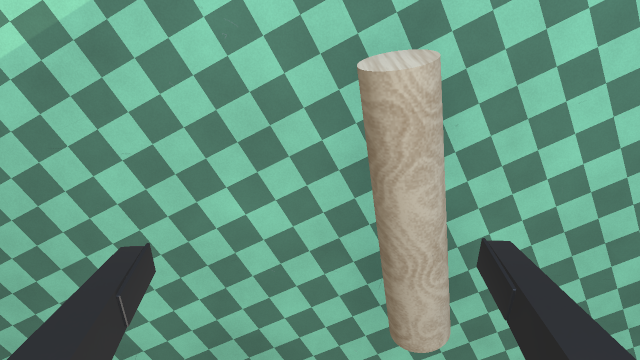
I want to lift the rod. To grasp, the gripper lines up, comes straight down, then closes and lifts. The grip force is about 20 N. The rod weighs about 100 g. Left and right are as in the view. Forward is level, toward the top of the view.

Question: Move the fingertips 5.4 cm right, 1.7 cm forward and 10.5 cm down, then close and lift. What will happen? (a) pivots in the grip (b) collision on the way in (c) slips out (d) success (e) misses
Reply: d

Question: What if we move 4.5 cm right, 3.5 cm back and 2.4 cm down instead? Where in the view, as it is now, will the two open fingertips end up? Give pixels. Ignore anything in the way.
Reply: (322, 295) and (565, 291)

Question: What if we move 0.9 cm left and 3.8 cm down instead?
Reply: (163, 189) and (415, 186)

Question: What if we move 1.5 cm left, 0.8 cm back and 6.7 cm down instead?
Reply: (174, 174) and (384, 171)

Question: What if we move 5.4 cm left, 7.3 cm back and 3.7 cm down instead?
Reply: (81, 346) and (290, 342)
